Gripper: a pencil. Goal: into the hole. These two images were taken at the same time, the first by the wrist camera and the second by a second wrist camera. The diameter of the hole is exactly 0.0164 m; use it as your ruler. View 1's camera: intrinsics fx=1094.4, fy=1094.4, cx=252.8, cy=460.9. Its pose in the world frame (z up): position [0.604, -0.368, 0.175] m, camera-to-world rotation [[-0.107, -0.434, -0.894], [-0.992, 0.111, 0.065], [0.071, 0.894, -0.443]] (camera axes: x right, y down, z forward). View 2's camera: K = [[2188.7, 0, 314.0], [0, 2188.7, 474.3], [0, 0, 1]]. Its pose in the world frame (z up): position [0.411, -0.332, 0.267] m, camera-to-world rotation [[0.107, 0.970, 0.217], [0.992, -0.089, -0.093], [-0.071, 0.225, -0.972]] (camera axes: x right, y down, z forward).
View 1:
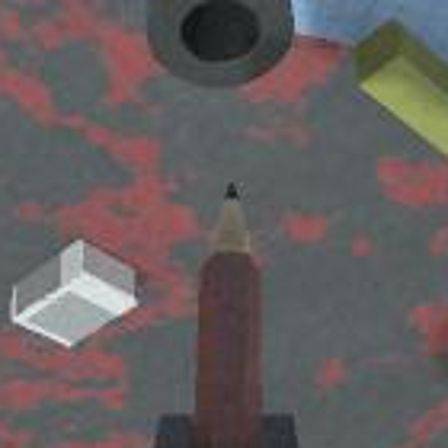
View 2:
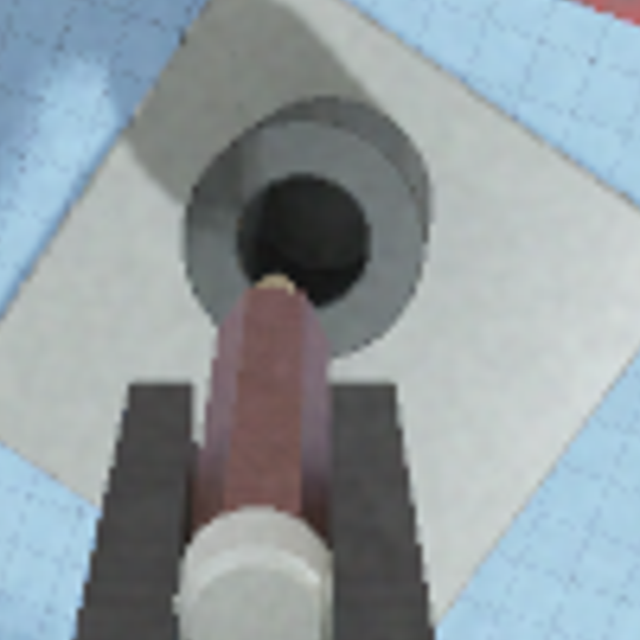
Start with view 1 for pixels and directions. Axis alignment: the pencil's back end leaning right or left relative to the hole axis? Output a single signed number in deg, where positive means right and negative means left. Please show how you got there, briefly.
Leading end at x=231, y=184
50 mm back along its center line: x=228, y=394
If it were straight, that would be at x=250, y=413
The difference has a component of 19.6 px left
At about 5.95 px/mm, that's 19.6 / 5.95 = 3.3 mm
Its back end leans asin(3.3 / 50) = 4° that way, so its leading end points right
Final answer: -4

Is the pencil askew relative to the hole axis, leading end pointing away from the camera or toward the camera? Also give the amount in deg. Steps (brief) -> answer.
Leading end at x=231, y=184
50 mm back along its center line: x=228, y=394
If it were straight, that would be at x=250, y=413
The difference has a component of 18.6 px toward the camera
At about 2.92 px/mm, that's 18.6 / 2.92 = 6.4 mm
Its back end leans asin(6.4 / 50) = 7° that way, so its leading end points away from the camera
Final answer: Away, 7°

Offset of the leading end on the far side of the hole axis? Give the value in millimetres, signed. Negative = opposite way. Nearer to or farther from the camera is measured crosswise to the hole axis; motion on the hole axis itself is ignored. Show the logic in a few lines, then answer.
Leading end at x=231, y=184, hole at x=220, y=33
Gap along the axis ≈ 38.6 mm
Pushed straight in, it lands at x=220, y=38
Its miss has a component of 4.6 px away from the camera
Scale that way ≈ 3.85 px/mm
Offset = 4.6 / 3.85 = 1.2 mm
Final answer: 1.2

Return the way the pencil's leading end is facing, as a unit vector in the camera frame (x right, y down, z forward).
[0.00, -0.83, 0.55]

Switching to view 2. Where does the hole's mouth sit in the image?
x=302, y=243

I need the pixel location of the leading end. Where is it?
x=276, y=276

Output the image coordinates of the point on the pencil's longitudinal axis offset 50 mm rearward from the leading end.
x=266, y=429

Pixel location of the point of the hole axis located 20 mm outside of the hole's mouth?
x=289, y=264

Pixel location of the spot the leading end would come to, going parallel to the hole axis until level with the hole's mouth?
x=303, y=233
